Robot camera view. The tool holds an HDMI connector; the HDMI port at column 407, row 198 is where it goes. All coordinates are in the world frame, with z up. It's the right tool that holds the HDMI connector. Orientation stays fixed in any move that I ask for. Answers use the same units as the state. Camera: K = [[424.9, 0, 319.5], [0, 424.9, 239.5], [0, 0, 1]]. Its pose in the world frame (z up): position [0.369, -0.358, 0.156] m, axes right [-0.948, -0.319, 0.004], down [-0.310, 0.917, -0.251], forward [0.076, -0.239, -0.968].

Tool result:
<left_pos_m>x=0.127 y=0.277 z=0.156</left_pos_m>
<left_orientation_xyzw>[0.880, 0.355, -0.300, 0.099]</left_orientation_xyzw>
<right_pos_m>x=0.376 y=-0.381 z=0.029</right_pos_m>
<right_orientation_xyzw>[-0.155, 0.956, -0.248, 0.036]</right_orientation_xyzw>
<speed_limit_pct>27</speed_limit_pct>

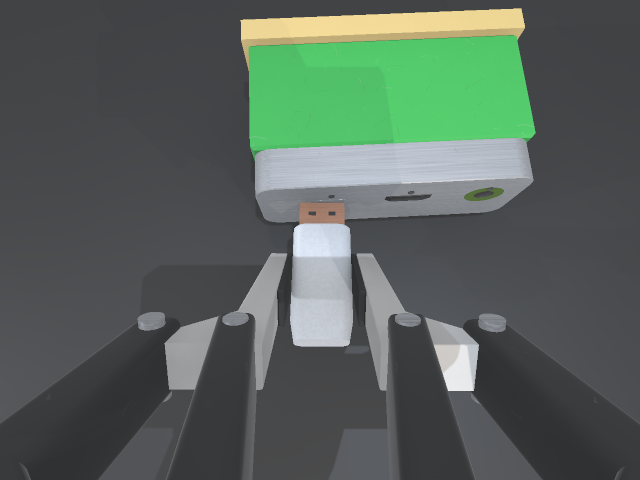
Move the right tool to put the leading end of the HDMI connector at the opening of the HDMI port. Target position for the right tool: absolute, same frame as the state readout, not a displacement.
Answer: x=0.351 y=-0.392 z=0.030
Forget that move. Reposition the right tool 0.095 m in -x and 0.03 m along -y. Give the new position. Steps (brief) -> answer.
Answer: Now at x=0.376 y=-0.381 z=0.029
Move by x=-0.095 y=-0.030 z=0.000
x: 0.376 - 0.095 = 0.281
y: -0.381 - 0.030 = -0.411
z: 0.029 + 0.000 = 0.029
Answer: x=0.281 y=-0.411 z=0.029
